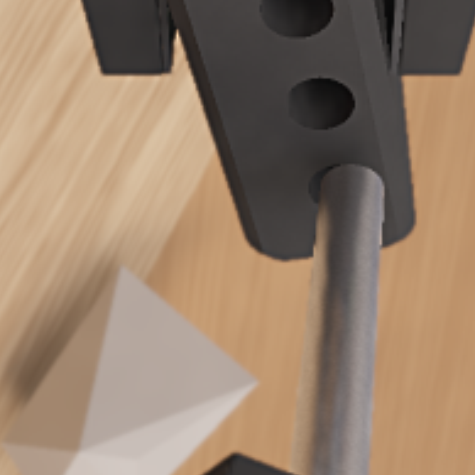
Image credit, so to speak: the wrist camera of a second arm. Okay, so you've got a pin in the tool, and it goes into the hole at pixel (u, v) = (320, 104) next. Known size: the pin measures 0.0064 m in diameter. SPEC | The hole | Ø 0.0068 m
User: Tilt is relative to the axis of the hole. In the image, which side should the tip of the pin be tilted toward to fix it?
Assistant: Left
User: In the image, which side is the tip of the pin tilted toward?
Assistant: Right
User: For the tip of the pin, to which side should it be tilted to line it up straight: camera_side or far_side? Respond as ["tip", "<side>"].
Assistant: ["tip", "camera_side"]
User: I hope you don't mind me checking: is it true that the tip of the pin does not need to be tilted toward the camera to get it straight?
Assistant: No
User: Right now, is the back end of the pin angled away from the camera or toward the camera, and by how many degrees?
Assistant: Toward the camera, 3 degrees
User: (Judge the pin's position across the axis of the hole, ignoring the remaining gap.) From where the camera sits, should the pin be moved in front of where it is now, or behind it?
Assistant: in front
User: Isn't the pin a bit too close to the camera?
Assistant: No
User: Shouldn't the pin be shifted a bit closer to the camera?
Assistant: Yes
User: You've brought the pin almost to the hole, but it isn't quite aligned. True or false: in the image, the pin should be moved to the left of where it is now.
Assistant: True
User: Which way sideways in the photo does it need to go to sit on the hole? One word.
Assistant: left
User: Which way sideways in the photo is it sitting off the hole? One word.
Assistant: right
